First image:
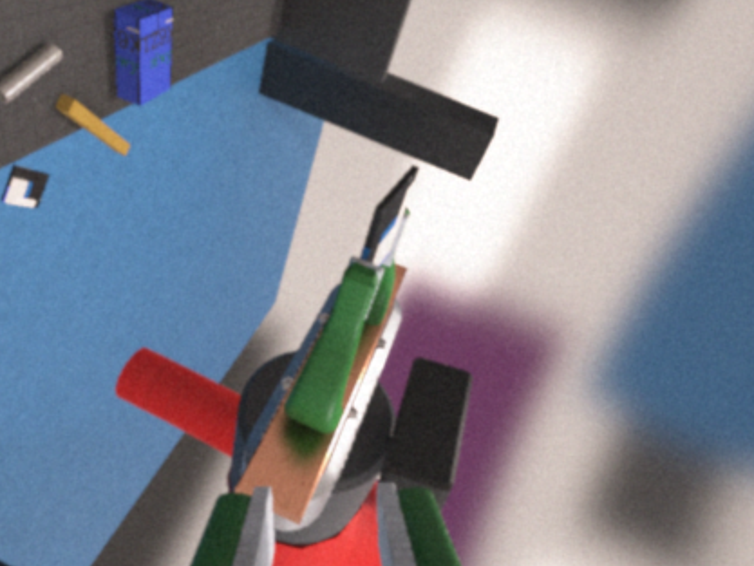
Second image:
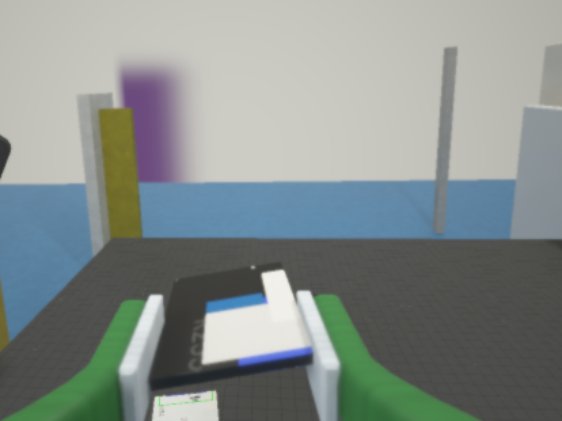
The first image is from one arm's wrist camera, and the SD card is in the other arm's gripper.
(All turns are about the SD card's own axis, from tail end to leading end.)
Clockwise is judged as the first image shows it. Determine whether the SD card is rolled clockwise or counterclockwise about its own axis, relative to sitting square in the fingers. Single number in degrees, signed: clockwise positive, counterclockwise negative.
+8

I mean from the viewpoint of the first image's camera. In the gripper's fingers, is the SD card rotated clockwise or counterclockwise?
Clockwise

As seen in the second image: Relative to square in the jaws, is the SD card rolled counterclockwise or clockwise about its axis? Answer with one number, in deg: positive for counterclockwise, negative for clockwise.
+8

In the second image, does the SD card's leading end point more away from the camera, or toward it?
Away
